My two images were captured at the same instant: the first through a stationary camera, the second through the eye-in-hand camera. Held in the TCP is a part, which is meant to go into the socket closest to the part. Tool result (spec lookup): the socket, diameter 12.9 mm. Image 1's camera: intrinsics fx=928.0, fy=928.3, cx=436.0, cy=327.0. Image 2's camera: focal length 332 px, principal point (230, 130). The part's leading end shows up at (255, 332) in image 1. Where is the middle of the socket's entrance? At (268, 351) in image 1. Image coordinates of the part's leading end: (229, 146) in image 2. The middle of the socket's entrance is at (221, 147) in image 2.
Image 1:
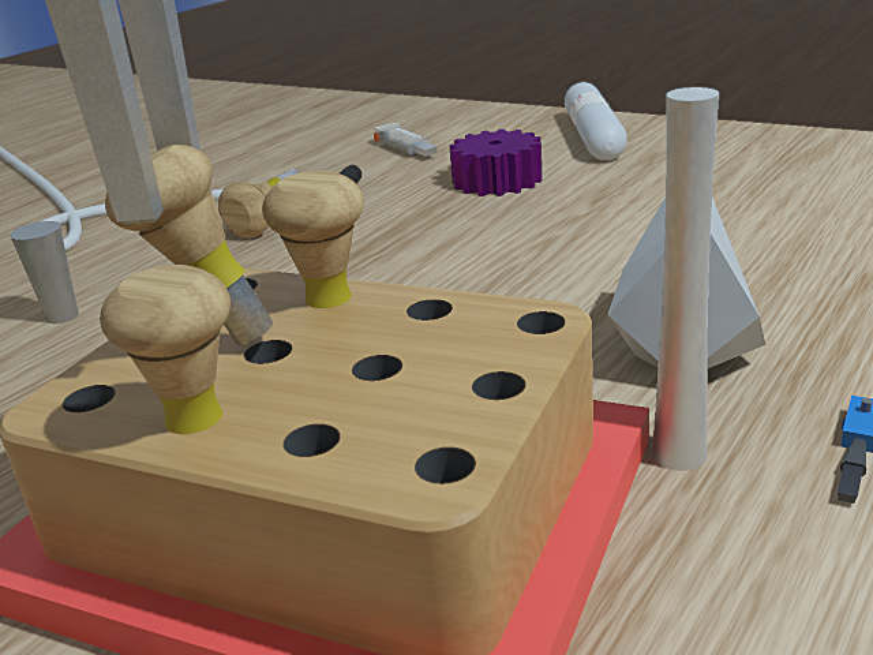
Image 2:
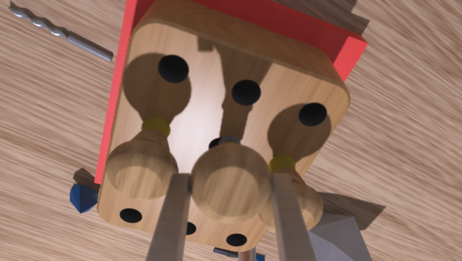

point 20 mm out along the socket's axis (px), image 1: (254, 283)
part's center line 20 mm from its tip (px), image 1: (214, 270)
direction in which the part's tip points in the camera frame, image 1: [0.45, 0.80, 0.39]
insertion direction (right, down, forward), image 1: [0.09, 0.88, 0.47]
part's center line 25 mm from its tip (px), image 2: (230, 164)
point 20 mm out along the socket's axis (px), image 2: (220, 176)
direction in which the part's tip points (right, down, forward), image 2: [-0.01, -0.23, 0.97]
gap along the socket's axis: 3.7 mm
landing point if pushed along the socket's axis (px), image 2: (229, 141)
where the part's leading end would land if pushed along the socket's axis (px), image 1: (257, 345)
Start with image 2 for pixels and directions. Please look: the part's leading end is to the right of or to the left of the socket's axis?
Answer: right
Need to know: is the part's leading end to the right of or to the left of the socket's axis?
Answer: right
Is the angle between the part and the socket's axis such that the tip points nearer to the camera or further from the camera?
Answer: further
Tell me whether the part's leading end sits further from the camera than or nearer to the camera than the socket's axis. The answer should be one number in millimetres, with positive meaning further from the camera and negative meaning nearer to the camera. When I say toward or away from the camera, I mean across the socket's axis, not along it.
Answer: -3.8
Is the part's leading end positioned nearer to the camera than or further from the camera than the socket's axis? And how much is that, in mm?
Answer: nearer, 3.8 mm
